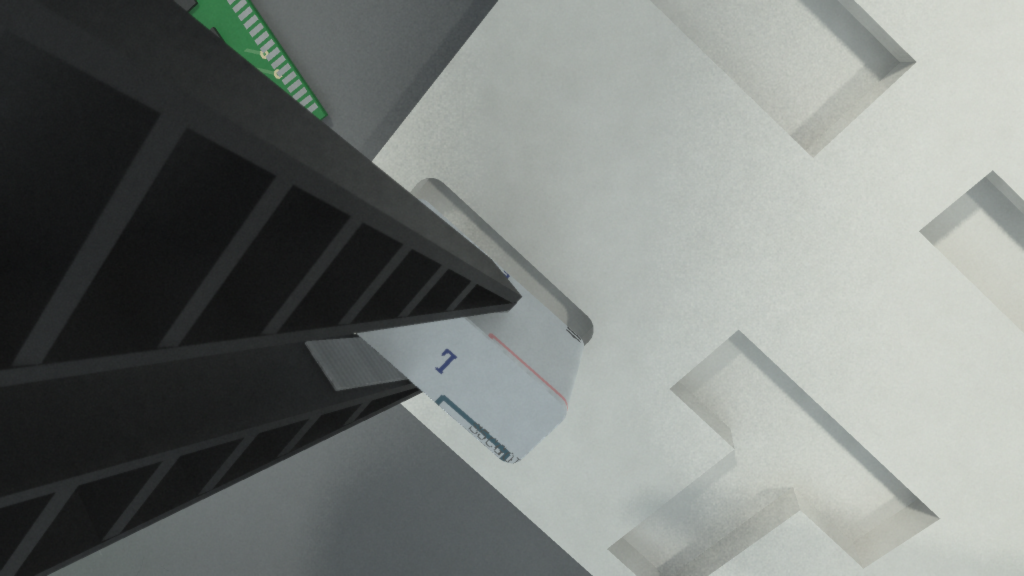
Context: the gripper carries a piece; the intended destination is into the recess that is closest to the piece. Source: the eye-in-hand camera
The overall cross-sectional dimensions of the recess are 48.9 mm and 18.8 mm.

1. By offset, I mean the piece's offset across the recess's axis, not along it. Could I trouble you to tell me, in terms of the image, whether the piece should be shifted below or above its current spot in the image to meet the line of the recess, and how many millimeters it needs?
Above, 1.5 mm
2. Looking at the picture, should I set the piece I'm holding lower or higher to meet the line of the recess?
higher
